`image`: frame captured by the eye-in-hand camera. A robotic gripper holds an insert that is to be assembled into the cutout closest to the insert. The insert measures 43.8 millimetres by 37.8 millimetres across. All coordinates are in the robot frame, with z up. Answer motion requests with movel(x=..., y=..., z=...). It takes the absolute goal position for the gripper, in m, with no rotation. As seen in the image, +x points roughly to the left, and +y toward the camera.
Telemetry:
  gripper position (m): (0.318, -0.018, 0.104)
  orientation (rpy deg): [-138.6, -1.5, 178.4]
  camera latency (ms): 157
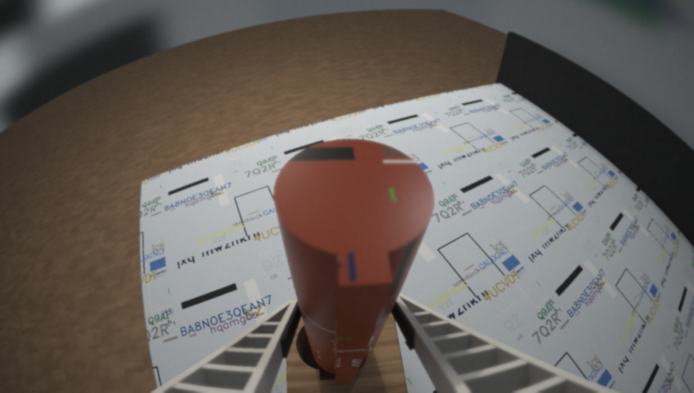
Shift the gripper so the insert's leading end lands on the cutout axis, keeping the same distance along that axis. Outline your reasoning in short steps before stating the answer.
Now at (0.318, -0.018, 0.104)
Move by (0.010, -0.004, 0.000)
x: 0.318 + 0.010 = 0.328
y: -0.018 - 0.004 = -0.022
z: 0.104 + 0.000 = 0.104
Final answer: movel(x=0.328, y=-0.022, z=0.104)

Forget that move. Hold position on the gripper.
movel(x=0.318, y=-0.018, z=0.104)
